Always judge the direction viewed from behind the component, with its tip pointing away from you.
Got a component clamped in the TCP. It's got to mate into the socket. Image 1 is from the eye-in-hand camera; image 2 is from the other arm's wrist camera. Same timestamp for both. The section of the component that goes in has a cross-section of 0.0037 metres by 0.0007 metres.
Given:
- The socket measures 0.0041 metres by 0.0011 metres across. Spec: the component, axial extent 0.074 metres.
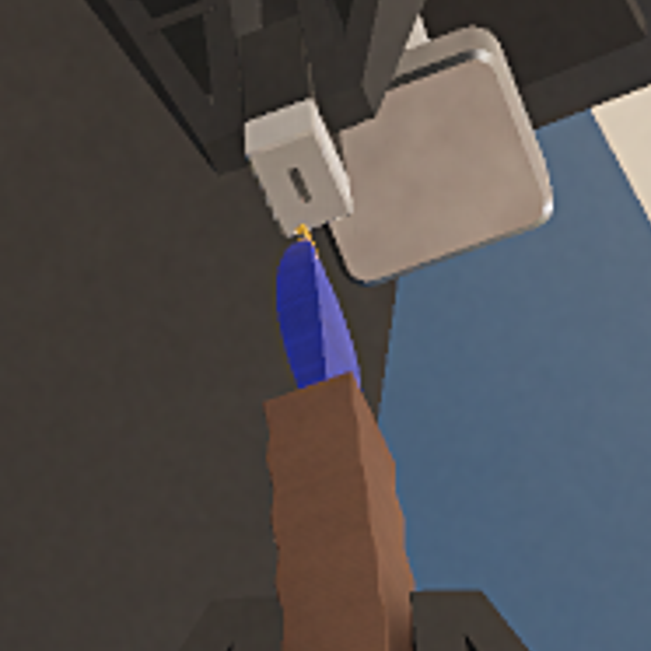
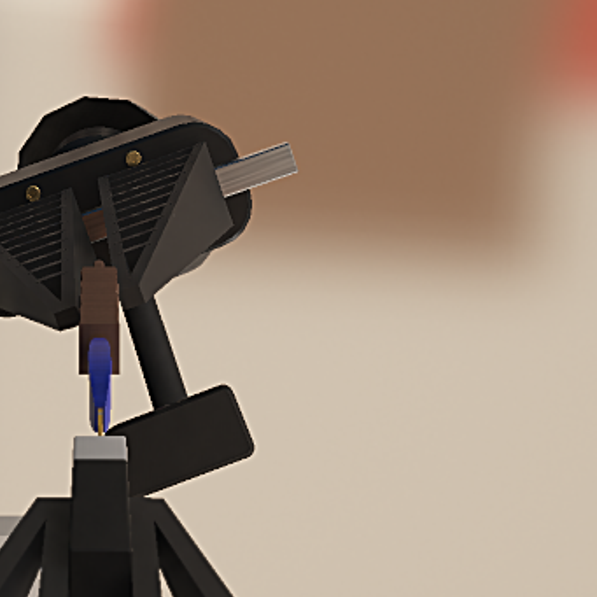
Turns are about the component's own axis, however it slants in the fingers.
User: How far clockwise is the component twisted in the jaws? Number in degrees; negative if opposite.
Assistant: -19

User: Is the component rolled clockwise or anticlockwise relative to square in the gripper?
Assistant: Anticlockwise
